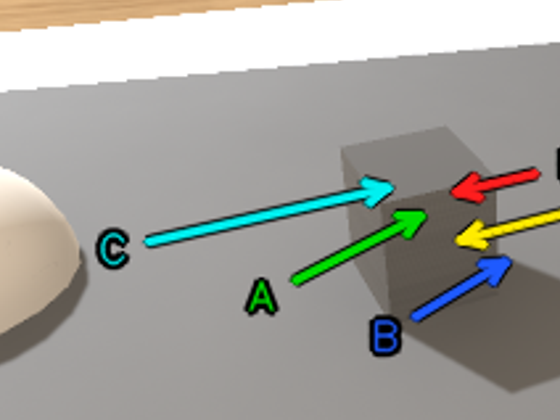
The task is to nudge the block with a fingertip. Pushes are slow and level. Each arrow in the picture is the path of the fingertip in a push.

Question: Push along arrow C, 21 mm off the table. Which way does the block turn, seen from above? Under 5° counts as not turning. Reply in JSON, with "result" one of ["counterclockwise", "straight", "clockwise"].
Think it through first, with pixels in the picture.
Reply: The push goes from (148, 241) to (387, 188).
In the picture, it goes mostly right.
The center of mass is at (419, 221). Projected to the push's height, it's at (418, 203).
The push's line passes above the center of mass.
Pushing right, above the center of mass, turns it clockwise.
Answer: {"result": "clockwise"}
